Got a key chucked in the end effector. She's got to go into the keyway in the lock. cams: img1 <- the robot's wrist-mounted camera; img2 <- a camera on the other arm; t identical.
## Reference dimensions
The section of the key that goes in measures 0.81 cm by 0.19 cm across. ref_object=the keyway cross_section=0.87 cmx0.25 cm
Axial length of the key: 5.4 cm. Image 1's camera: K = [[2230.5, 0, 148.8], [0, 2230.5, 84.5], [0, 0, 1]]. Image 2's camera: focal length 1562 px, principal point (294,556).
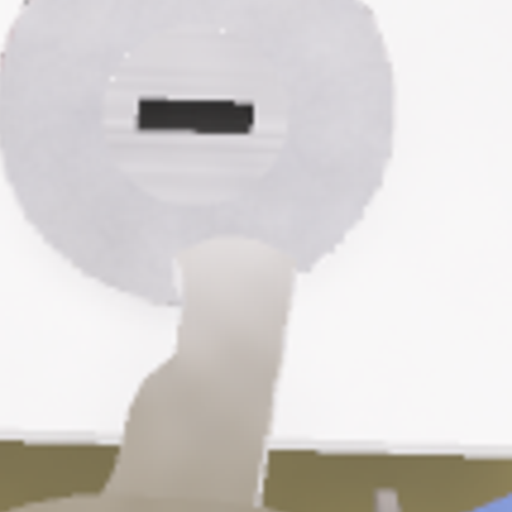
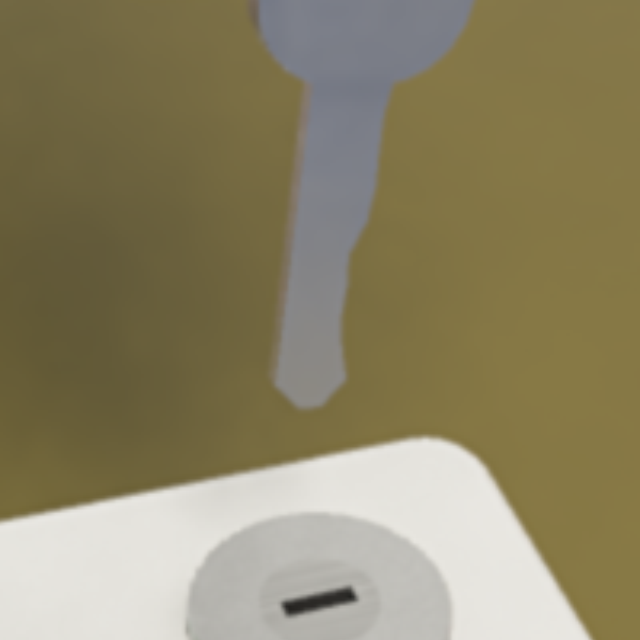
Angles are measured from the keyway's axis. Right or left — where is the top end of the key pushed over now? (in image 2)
It is pushed over to the right.

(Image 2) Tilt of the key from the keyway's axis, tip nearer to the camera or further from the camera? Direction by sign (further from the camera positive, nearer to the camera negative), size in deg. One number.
-8

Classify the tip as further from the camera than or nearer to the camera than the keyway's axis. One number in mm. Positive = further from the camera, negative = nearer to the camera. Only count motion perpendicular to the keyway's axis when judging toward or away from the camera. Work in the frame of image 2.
0.6

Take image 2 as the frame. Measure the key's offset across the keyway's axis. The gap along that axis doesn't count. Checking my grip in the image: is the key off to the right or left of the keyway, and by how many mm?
Left, 2.3 mm
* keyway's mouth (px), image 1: (195,116)
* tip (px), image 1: (236,251)
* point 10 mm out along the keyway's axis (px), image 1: (198,151)
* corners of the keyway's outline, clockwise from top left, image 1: (138,98), (253,102), (251,134), (136,130)
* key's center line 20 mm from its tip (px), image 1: (201,395)
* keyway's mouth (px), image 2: (319,601)
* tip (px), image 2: (306,402)
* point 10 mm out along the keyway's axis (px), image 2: (322,539)
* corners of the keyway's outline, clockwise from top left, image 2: (280,602), (351,586), (359,601), (286,617)
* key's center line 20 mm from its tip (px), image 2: (331,222)
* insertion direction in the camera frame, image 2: [-0.02, 0.71, 0.71]
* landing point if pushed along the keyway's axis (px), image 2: (300,597)
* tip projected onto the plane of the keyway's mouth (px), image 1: (220,133)

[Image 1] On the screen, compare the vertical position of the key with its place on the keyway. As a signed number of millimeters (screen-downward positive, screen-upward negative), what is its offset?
+1.4 mm

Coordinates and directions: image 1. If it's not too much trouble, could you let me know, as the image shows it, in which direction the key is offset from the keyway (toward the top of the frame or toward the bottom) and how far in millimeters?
Toward the bottom of the frame, 1.4 mm
